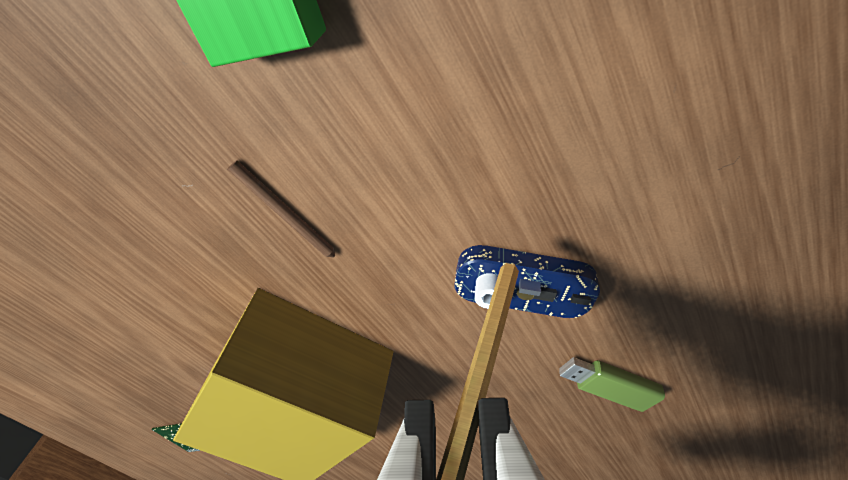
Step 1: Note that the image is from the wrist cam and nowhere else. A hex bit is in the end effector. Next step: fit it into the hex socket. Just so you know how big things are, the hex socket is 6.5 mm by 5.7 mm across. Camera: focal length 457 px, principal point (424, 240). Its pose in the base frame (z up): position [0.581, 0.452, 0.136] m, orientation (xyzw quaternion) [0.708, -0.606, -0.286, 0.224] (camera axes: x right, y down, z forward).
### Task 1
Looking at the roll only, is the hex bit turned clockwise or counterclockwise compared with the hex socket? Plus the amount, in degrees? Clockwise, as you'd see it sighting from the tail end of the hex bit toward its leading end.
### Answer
Counterclockwise, 10°

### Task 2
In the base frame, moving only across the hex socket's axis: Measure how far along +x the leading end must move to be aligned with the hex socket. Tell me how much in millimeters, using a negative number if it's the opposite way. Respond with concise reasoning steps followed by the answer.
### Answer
Move right ≈ -7.1 mm, along [0.20, -0.98, 0.00]
Move farther from the camera ≈ 25.0 mm, along [-0.98, -0.20, 0.00]
x: -7.1 × 0.2 + 25.0 × -0.98 = -25.9 mm
So: -25.9

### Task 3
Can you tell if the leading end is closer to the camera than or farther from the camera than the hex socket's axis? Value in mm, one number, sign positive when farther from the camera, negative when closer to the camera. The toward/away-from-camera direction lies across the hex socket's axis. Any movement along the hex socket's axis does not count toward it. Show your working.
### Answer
Leading end at (509, 268), hex socket at (489, 299)
Gap along the axis ≈ 8.2 mm
Pushed straight in, it lands at (509, 252)
Its miss has a component of 47.6 px closer to the camera
Scale that way ≈ 1.9 px/mm
Offset = 47.6 / 1.9 = 25.1 mm
So: -25.1

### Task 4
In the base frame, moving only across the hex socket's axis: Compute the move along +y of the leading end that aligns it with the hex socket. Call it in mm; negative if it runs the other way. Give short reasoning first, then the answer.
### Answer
Move right ≈ -7.1 mm, along [0.20, -0.98, 0.00]
Move farther from the camera ≈ 25.0 mm, along [-0.98, -0.20, 0.00]
y: -7.1 × -0.98 + 25.0 × -0.2 = 2.0 mm
So: 2.0

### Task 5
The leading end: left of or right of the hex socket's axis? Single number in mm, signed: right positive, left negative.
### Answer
7.1

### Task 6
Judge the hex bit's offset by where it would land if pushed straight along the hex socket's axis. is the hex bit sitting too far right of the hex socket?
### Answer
yes

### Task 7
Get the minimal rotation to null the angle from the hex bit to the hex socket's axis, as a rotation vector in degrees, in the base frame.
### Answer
[11, 2, 0]

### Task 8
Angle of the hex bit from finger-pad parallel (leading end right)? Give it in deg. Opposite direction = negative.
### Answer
18

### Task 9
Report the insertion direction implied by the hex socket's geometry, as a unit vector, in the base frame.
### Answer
[0.00, 0.00, -1.00]

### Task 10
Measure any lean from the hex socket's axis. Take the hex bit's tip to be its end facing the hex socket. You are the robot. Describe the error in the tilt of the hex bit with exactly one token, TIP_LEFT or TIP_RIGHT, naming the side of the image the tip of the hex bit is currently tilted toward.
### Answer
TIP_RIGHT
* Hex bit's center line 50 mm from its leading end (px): (471, 402)
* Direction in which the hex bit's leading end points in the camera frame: [0.33, -0.65, 0.69]
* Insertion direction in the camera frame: [0.13, -0.66, 0.74]
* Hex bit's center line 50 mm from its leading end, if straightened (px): (510, 408)
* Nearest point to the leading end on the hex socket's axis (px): (488, 315)
